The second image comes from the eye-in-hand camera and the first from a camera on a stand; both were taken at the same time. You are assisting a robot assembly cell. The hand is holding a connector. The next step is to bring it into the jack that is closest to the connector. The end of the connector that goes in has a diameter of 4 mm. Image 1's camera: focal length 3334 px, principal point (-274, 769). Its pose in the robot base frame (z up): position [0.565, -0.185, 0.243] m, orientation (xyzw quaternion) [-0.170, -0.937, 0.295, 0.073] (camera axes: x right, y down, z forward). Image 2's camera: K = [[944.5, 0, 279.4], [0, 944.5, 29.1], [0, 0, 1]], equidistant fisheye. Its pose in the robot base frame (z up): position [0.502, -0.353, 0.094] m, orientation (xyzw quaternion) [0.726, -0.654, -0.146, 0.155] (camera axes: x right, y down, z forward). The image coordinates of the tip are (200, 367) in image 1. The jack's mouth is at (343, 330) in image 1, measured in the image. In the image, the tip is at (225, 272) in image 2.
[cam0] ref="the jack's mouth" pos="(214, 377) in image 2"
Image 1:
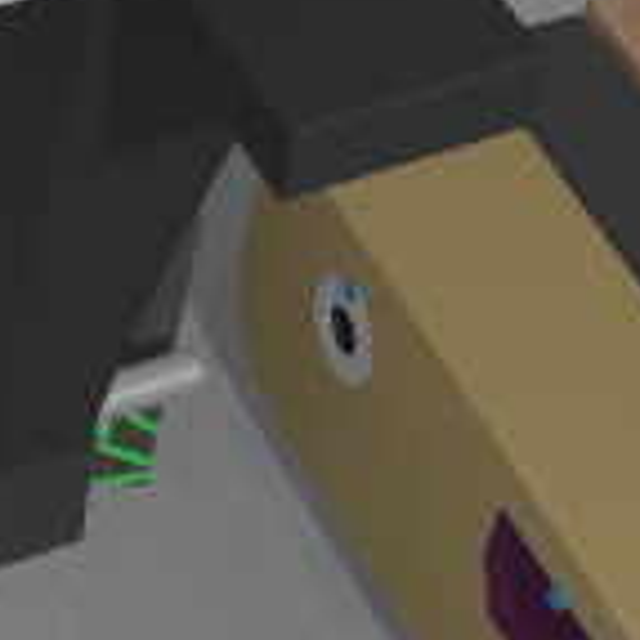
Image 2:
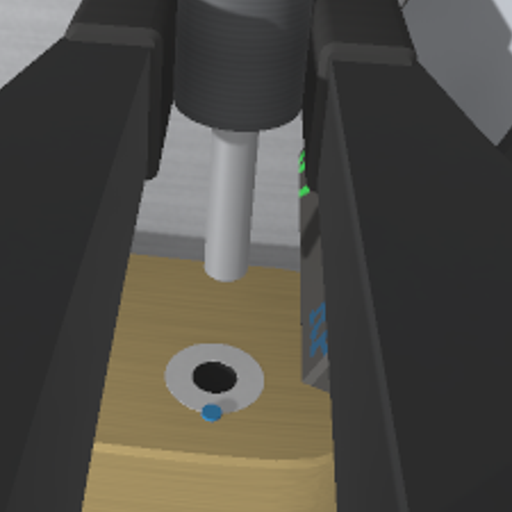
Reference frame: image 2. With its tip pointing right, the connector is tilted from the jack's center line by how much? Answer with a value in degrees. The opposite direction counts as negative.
1
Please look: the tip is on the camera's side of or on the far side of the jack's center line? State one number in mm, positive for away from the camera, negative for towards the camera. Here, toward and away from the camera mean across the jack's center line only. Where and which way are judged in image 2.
0
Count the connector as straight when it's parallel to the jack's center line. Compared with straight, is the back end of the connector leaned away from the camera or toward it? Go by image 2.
Away from the camera
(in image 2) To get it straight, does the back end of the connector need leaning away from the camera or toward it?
Toward the camera
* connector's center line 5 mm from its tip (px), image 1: (149, 384)
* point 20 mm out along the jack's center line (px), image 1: (141, 386)
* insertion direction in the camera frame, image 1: [0.93, -0.28, 0.24]
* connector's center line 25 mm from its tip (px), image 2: (243, 22)
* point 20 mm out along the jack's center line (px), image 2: (228, 222)
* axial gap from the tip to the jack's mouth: 14 mm
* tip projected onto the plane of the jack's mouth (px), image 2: (215, 378)
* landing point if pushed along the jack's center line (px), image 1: (342, 328)
